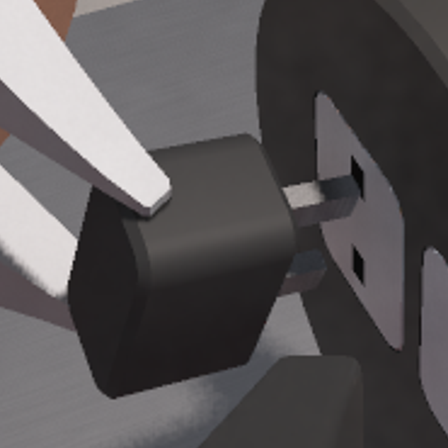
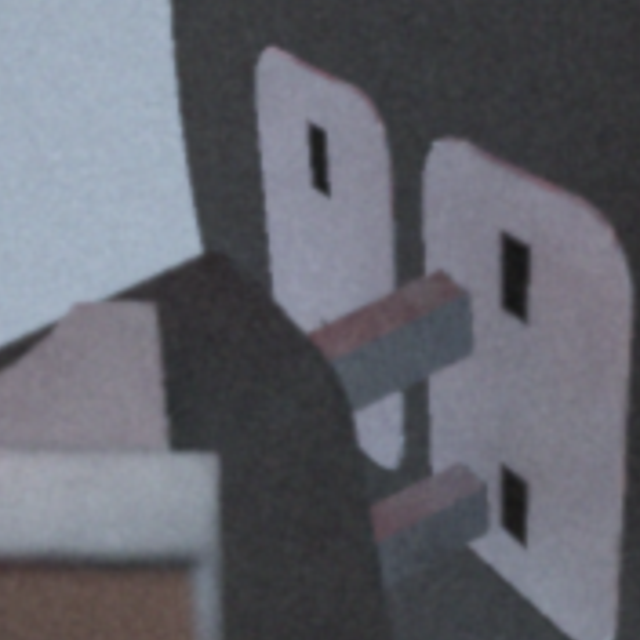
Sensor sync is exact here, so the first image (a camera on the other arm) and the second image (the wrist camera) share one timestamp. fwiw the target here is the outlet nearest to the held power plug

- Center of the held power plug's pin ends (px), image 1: (336, 232)
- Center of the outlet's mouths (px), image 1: (358, 223)
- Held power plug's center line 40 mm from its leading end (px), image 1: (105, 283)
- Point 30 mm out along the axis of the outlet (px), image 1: (191, 287)
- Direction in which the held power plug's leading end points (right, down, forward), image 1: [0.85, -0.15, 0.50]
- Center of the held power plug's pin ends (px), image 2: (471, 407)
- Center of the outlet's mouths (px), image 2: (514, 396)
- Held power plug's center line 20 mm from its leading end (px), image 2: (269, 510)
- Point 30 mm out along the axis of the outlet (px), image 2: (193, 488)
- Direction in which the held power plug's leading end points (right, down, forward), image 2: [0.86, -0.45, 0.22]
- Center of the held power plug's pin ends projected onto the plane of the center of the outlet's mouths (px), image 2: (513, 396)
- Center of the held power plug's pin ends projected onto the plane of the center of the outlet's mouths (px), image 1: (358, 223)
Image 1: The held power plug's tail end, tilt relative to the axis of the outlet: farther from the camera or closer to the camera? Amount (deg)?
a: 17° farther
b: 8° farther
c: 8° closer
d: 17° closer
c
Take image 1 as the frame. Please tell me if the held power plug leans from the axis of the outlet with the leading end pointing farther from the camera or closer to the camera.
Farther
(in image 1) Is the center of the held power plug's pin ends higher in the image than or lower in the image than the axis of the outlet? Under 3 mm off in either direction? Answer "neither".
neither
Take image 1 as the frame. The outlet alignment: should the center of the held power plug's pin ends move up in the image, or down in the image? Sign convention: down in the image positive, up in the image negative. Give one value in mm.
0
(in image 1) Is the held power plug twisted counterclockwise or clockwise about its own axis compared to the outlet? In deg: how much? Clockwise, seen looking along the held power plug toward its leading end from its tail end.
Clockwise, 13°
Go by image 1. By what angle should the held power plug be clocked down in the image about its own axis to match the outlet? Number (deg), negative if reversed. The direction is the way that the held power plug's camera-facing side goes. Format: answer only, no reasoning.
-13
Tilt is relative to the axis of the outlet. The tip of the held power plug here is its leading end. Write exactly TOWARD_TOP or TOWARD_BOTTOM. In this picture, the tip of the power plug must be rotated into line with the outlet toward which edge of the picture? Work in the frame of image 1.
TOWARD_TOP
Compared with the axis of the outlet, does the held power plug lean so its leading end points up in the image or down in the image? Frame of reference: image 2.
Up
